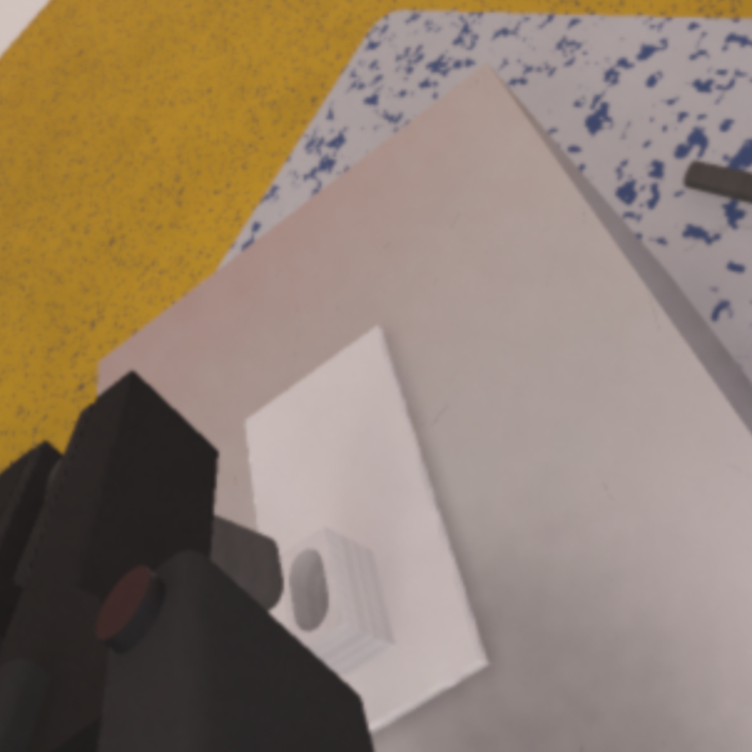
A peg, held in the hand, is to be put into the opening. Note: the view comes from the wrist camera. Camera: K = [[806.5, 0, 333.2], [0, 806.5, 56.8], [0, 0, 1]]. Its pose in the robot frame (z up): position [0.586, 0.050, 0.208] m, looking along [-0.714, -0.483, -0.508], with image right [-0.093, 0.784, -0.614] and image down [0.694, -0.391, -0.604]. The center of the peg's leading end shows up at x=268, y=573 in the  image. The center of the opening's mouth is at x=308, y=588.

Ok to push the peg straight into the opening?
No. Turn the peg 3 degrees clockwise, as seen from its back end. Then push it straight in.

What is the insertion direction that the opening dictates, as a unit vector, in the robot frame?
[0.00, 0.00, -1.00]

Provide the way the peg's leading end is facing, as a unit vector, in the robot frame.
[-0.01, 0.04, -1.00]

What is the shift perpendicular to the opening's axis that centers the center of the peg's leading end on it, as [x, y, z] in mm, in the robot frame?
[-0.1, 0.2, 0.0]
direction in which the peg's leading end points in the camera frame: [0.65, 0.58, 0.50]
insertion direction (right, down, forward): [0.61, 0.60, 0.51]
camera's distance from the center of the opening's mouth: 13.0 cm
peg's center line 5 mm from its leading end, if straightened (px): x=243, y=562
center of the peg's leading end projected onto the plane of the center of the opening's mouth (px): x=307, y=589
